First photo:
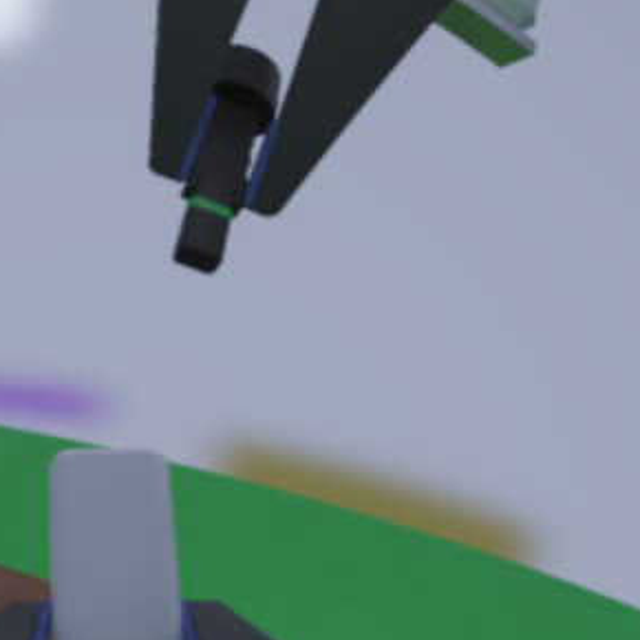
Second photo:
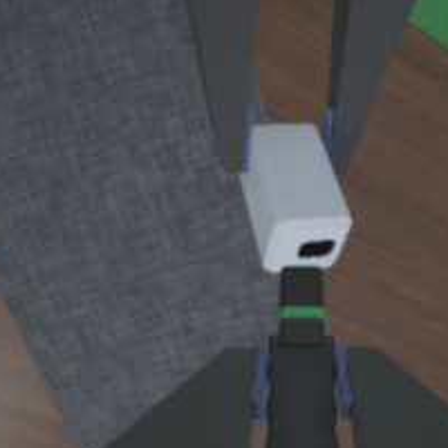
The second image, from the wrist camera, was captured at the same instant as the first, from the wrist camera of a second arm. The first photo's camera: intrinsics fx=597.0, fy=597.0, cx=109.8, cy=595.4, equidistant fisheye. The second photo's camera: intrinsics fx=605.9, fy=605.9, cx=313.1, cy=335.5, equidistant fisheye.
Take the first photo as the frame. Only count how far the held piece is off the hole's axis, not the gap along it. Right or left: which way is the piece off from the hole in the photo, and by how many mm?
Right, 25.4 mm

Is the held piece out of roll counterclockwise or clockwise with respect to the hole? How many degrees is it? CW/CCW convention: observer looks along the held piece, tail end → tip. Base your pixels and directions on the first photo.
Counterclockwise, 10.5 deg

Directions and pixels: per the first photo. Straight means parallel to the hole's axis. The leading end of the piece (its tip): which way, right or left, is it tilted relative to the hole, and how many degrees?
Left, 17.1°

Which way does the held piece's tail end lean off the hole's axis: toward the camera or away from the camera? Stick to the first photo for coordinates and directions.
Toward

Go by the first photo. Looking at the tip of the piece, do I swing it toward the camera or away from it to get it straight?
Toward

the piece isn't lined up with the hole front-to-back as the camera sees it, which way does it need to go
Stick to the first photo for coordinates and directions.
back, away from the camera
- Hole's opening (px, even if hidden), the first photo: [95, 471]
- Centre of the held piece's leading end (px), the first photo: [196, 260]
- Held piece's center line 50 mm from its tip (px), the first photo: [229, 122]
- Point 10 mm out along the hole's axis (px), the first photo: [93, 432]
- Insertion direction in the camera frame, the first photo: [0.05, 0.97, -0.24]
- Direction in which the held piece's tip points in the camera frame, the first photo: [-0.24, 0.96, -0.12]
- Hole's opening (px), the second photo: [316, 249]
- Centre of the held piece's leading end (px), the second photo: [301, 275]
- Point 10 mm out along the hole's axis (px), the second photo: [325, 276]
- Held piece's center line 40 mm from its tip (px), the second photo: [302, 437]
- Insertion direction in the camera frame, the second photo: [-0.26, -0.87, 0.41]
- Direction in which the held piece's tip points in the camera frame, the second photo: [-0.01, -0.80, 0.60]
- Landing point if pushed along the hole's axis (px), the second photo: [270, 174]
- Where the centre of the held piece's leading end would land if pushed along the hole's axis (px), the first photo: [218, 382]

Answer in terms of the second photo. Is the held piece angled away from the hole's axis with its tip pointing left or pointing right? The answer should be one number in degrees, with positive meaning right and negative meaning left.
11.9

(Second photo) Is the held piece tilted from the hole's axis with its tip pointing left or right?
Right

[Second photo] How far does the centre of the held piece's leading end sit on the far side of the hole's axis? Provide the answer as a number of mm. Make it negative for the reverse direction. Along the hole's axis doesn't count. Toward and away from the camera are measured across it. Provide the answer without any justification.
-40.1

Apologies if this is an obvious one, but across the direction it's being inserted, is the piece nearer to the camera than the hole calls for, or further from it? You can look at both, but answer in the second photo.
nearer

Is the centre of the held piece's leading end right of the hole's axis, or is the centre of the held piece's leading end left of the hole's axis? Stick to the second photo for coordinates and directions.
Left

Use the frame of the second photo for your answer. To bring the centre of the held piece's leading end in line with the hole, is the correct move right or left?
Right
